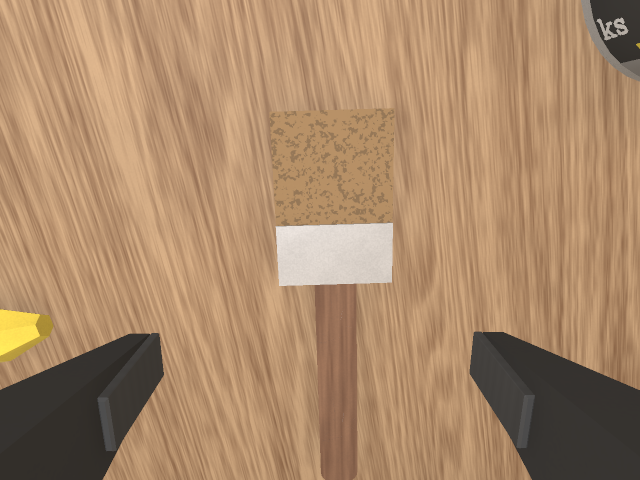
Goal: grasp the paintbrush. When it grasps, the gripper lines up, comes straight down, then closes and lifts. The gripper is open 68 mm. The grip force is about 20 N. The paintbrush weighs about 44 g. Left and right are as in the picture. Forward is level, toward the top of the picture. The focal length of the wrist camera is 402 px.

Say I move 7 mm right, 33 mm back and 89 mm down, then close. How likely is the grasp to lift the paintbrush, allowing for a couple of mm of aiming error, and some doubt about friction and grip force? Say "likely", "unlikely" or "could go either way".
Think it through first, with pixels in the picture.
Open fingertips: [256, 314] and [405, 314]
Their height above the table: 6 mm
Way in: clear.
The fingers overlap it by 6 mm from their tips.
Width at the pads: 17 mm
Once gripped, the pads press on it head-on.
Weight: about 44 g
Center of mass: [334, 275], 19 mm horizontally from the middle of where it's gripped
The pads can hold that.
Answer: likely

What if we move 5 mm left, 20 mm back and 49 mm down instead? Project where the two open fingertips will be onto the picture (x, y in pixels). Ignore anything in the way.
[204, 332] and [398, 331]
